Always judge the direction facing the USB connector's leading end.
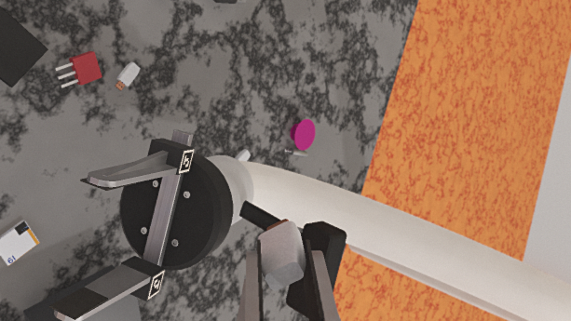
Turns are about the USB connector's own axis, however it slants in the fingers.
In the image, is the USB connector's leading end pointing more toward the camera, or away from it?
away
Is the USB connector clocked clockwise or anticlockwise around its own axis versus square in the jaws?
clockwise
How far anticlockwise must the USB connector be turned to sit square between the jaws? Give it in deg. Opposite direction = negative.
+28.3
